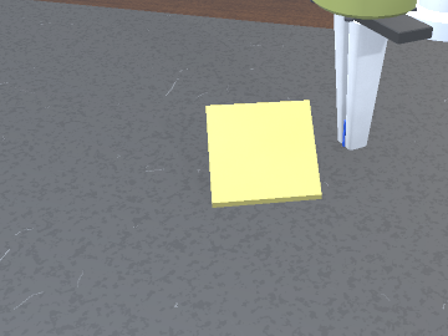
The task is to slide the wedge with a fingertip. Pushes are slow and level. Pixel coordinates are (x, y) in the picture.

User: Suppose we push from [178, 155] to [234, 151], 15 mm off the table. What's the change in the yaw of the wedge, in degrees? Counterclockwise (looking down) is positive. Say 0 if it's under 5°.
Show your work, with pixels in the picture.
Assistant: In the picture, it goes mostly right.
The center of mass is at [261, 154].
The push's line passes through the center of mass.
Pushing right, through the center of mass, slides it with almost no turn.
Answer: 0
